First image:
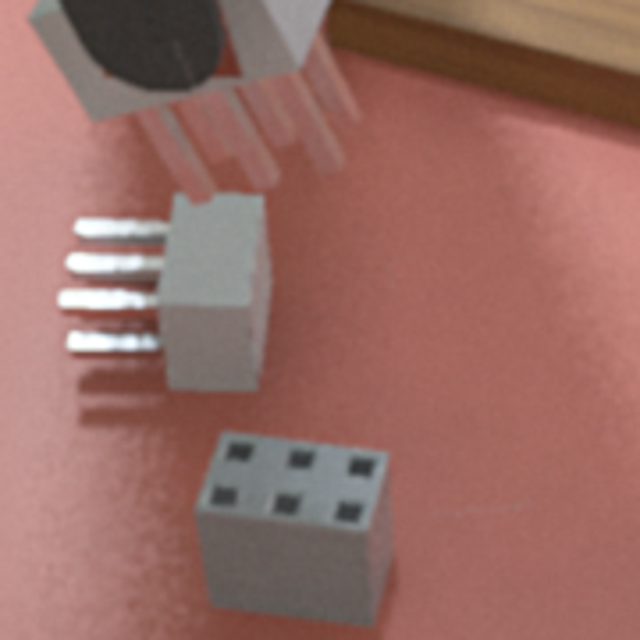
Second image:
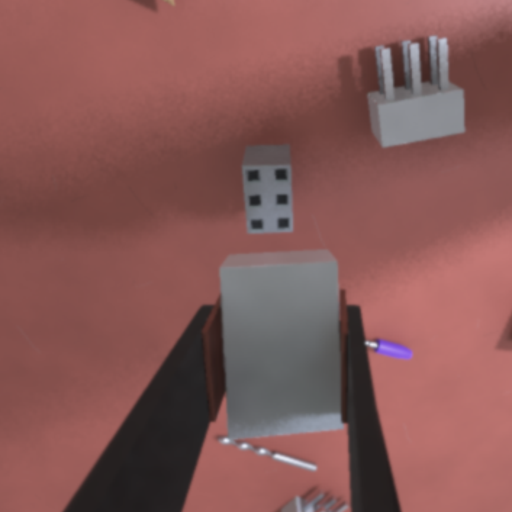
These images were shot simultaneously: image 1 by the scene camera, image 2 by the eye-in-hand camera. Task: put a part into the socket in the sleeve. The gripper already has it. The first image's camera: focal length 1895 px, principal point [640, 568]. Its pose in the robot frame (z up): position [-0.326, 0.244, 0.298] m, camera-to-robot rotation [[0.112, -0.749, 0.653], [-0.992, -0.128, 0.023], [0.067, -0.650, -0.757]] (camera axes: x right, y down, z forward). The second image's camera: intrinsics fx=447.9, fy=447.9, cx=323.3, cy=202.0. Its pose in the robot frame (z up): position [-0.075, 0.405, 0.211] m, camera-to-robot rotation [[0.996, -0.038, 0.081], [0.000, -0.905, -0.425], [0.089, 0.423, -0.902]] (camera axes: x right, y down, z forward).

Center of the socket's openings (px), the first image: [293, 479]
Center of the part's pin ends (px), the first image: [277, 160]
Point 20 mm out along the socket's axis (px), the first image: [285, 404]
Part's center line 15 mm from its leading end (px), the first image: [234, 84]
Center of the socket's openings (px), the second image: [268, 200]
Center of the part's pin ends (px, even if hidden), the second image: [281, 302]
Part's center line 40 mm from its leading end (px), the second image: [283, 349]
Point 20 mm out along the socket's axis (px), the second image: [267, 221]
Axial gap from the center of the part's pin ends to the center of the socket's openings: 71.4 mm
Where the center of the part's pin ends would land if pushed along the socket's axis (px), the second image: [280, 202]
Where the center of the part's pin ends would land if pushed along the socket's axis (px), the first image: [306, 460]
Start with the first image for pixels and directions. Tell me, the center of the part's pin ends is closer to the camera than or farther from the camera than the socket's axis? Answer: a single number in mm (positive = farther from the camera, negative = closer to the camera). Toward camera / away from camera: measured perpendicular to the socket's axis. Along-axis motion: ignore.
+4.7
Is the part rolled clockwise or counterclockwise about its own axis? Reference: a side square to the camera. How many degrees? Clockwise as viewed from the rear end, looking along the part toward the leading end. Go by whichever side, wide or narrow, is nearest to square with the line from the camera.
Clockwise, 30 degrees
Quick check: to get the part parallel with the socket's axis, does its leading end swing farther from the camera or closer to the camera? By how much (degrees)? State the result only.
Farther, 8 degrees
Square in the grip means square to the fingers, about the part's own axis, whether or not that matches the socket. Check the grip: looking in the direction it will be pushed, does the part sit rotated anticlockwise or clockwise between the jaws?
It sits rotated anticlockwise between the jaws.
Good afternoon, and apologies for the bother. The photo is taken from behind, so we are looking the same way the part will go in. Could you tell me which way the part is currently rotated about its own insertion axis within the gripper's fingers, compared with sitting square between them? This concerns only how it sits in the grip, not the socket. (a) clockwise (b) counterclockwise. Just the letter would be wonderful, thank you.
b
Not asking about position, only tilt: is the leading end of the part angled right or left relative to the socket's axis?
Right
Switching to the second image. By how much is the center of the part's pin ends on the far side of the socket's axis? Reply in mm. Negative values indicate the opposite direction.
+0.9
